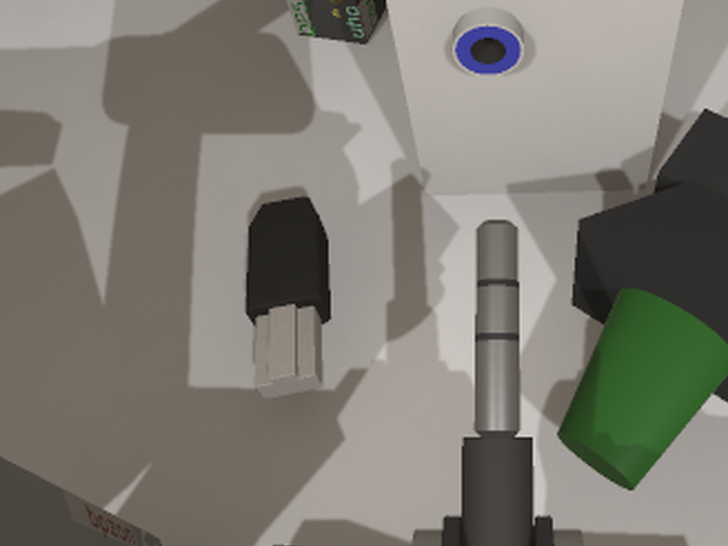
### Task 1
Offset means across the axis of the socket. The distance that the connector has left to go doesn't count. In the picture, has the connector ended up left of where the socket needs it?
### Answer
No
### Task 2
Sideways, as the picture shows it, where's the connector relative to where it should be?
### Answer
Too far right
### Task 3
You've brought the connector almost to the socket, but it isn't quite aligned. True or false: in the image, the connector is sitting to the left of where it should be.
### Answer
False
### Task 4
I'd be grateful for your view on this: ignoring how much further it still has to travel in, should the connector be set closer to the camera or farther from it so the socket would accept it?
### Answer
closer
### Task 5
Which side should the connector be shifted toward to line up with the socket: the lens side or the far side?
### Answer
the lens side
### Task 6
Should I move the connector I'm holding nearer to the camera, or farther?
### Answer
I should move it nearer.
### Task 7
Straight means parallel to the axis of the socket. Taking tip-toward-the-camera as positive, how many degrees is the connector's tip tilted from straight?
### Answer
18 degrees
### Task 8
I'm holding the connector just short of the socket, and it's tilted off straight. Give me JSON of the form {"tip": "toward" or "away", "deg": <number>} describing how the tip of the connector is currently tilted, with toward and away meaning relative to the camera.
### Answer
{"tip": "toward", "deg": 18}
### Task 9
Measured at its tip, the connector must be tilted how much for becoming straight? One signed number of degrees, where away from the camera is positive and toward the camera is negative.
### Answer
+18°
